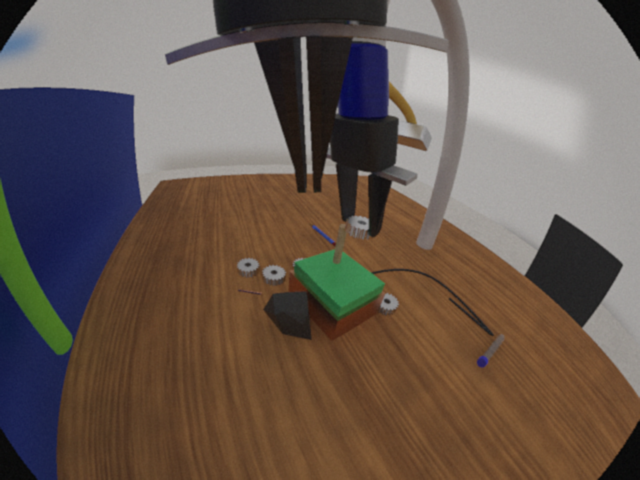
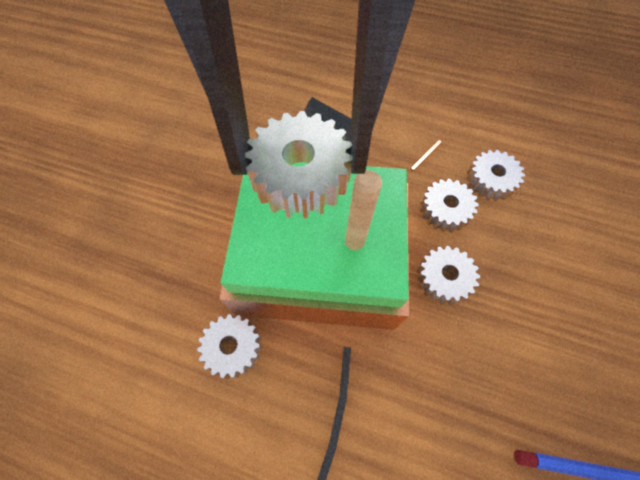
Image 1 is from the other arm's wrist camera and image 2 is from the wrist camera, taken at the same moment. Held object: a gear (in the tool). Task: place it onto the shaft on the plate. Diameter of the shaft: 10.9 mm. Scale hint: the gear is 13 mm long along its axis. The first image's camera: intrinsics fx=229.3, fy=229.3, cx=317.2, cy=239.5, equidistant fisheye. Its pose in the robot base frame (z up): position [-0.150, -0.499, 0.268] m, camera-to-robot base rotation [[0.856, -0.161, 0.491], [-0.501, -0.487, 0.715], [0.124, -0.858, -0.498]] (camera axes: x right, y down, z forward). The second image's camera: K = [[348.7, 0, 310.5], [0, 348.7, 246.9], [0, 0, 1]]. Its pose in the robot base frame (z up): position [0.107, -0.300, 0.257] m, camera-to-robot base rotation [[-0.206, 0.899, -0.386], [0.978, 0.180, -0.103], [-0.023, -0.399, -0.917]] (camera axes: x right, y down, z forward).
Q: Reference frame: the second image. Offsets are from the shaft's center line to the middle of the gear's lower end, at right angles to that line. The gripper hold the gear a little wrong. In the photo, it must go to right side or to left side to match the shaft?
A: Right side
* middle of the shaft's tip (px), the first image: [343, 225]
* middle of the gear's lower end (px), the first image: [359, 232]
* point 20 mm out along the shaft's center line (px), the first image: [346, 210]
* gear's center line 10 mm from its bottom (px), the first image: [361, 224]
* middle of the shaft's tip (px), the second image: [368, 179]
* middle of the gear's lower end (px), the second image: [300, 174]
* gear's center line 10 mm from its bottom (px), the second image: [299, 158]
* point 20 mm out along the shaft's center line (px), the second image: [376, 144]
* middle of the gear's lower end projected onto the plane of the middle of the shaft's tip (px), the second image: [300, 178]
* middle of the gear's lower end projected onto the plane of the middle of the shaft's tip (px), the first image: [359, 234]
